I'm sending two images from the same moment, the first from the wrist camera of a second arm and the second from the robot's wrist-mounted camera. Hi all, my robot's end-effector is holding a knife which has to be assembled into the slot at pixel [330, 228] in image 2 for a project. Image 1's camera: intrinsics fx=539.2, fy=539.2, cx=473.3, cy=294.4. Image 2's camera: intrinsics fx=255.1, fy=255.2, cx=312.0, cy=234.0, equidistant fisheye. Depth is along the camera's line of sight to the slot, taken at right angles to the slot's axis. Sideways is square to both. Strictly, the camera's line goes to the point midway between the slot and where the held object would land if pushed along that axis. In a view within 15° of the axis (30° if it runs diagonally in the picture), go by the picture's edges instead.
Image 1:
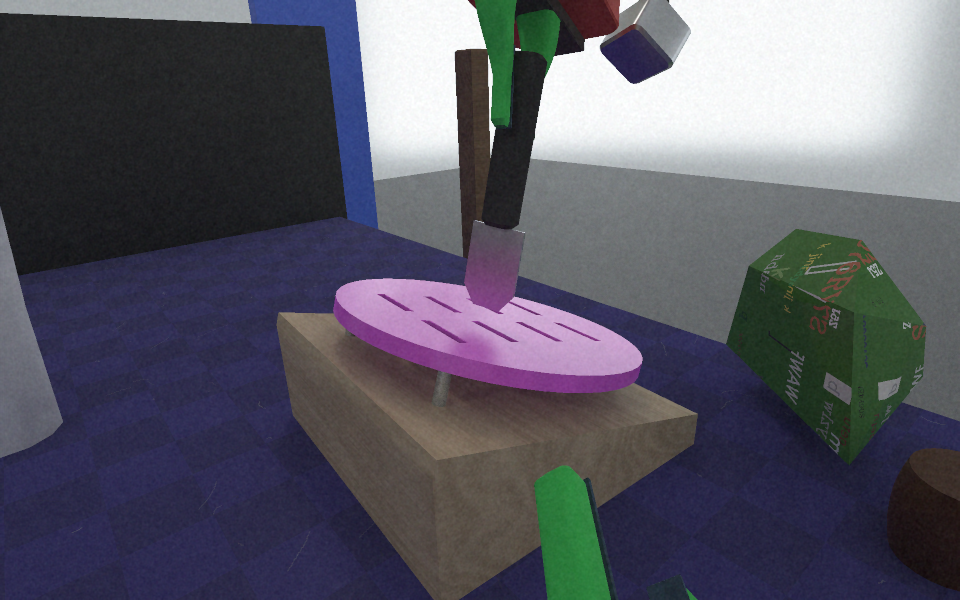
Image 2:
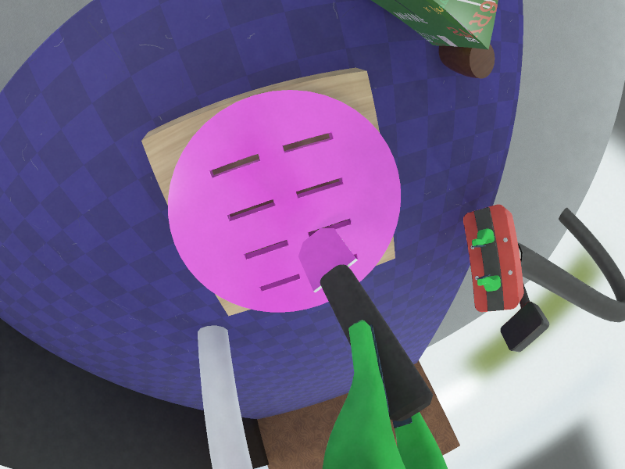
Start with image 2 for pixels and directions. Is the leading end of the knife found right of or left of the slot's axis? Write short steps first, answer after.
Tip at [312, 235], slot at [330, 228]
Gap along the axis ≈ 6.6 mm
Pushed straight in, it lands at [309, 230]
Its miss has a component of 18.8 px left
Scale that way ≈ 1.75 px/mm
Offset = 18.8 / 1.75 = 10.7 mm
So: Left
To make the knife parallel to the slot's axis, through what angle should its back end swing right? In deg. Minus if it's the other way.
-1
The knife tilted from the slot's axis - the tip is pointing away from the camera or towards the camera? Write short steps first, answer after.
If it were straight, the knife would be seen about 29° from end-on
It's seen about 36° from end-on
Its back end leans 36 - 29 = 7° away from the camera, so its tip points towards the camera
So: Towards
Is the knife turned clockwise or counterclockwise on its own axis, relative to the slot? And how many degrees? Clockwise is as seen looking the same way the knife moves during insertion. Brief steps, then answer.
Across its tip, its midline runs from [303, 242] to [320, 228]
Matched to the slot, that would run from [301, 239] to [322, 231]
So it's rolled about 23° counterclockwise
So: 23° counterclockwise
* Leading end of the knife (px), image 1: [485, 307]
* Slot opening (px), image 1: [494, 331]
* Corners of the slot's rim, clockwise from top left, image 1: [471, 321], [478, 321], [518, 341], [511, 341]
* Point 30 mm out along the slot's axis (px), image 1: [510, 259]
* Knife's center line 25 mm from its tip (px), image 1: [495, 250]
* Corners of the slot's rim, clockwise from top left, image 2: [308, 232], [350, 218], [351, 224], [309, 238]
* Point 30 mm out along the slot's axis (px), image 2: [348, 254]
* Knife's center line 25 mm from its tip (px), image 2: [327, 262]
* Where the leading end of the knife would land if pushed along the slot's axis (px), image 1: [482, 322]
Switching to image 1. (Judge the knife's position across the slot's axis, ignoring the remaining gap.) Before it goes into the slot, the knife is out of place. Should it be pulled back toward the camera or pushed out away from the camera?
Pulled back
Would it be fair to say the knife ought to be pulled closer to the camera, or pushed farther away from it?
pulled
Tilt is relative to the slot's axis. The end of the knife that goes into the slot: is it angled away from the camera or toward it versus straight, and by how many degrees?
Away from the camera, 6°
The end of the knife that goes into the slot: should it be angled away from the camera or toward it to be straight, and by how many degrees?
Toward the camera, 6°
